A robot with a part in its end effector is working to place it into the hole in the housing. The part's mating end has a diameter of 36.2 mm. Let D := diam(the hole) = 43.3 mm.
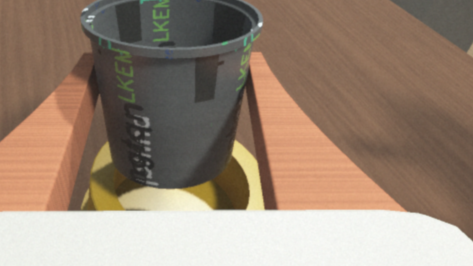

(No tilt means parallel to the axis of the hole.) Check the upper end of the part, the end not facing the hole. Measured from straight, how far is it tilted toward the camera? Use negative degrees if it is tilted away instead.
-6°
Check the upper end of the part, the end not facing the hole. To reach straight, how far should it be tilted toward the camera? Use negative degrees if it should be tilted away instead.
6°
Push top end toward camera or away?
toward
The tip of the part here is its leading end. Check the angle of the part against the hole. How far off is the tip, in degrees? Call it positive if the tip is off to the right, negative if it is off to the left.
+10°
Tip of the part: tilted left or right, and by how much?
Right by 10°
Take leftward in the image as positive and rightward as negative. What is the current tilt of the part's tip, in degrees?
-10°
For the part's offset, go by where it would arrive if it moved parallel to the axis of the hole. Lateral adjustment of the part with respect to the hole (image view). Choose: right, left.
Right
